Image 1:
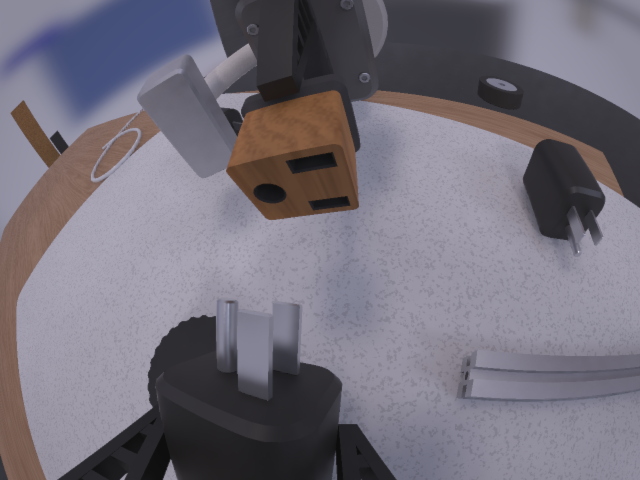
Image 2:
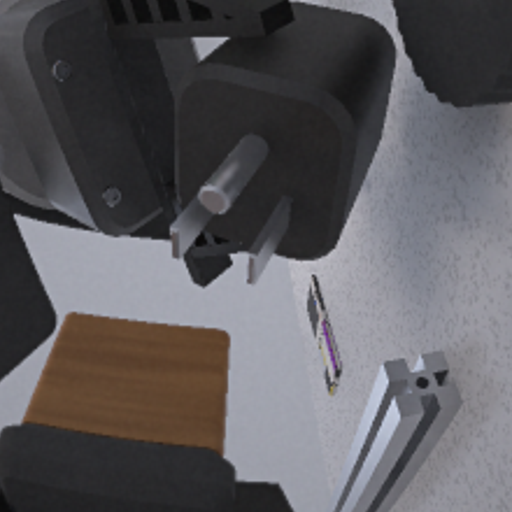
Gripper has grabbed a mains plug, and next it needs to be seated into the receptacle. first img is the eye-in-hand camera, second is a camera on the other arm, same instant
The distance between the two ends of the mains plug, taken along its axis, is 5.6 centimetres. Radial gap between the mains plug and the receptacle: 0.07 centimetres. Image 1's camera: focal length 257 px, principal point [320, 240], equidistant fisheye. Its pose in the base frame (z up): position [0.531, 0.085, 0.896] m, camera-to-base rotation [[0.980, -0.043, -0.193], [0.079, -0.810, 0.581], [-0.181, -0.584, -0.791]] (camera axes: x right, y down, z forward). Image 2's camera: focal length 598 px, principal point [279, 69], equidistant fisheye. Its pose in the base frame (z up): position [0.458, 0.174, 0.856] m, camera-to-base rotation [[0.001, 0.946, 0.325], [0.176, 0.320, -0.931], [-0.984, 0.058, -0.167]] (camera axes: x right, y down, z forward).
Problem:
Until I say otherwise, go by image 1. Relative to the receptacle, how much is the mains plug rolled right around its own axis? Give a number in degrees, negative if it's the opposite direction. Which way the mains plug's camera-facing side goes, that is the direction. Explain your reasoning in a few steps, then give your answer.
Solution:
Across its tip, its midline runs from [219, 297] to [287, 308]
Matched to the receptacle, that would run from [218, 297] to [288, 308]
So it's rolled about 1° left
Answer: -1

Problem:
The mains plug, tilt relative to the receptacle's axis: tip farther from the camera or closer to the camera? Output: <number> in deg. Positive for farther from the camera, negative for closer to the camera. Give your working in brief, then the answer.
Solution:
If it were straight, the mains plug would be seen about 79° from end-on
It's seen about 100° from end-on
Its tail end leans 100 - 79 = 21° farther from the camera, so its tip points closer to the camera
Answer: -21

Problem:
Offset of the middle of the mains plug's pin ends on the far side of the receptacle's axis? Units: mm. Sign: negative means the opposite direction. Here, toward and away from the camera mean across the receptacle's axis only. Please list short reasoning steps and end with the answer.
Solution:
Image 1: tip at [250, 303], receptacle at [296, 189]
Image 2: tip at [211, 232], receptacle at [149, 383]
Let g be the gap along the axis, d the offset away from image 1's camera, and s the offset to the right in image 1
s ≈ -6.4 mm
In image 1 it looks 22.6 mm out along the axis: 0.8 g + 0.6 d + 0.05 s = 22.6
In image 2 it looks 4.0 mm across the axis (right is positive): 0.78 d + 0.62 s = 4.0
Solving: g = 21.0 mm, d = 10.2 mm
Answer: +10.2

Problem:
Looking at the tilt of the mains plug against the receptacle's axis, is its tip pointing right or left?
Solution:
Left
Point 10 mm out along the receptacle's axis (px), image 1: [292, 234]
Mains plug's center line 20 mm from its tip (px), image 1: [250, 392]
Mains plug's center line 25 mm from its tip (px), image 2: [272, 149]
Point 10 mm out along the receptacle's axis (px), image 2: [160, 332]
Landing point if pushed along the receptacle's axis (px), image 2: [196, 330]
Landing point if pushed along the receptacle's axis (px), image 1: [263, 212]

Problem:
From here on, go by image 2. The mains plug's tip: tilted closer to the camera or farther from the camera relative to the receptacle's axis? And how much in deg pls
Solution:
10° farther

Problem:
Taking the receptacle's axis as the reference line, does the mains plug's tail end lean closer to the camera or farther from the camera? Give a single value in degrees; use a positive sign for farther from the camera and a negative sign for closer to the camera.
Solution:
-10

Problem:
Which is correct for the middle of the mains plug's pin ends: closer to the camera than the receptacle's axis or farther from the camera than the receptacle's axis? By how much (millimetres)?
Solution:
11.2 mm closer
